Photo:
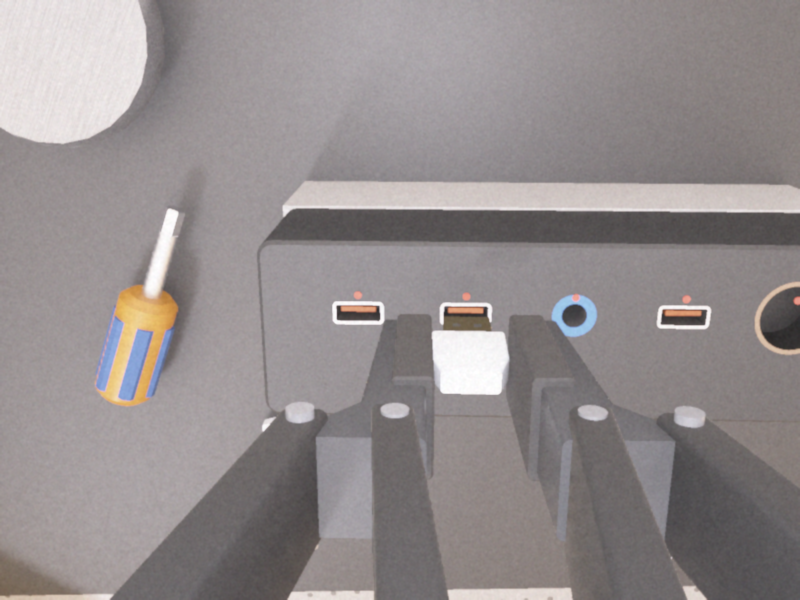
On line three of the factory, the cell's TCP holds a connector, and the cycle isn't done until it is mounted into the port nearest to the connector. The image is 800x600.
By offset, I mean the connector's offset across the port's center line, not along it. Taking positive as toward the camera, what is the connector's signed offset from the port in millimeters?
+2.1 mm
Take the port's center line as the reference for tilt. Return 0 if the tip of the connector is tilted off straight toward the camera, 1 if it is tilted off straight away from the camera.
0
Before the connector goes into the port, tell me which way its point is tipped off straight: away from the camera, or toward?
Toward
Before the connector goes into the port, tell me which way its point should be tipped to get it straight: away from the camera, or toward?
Away
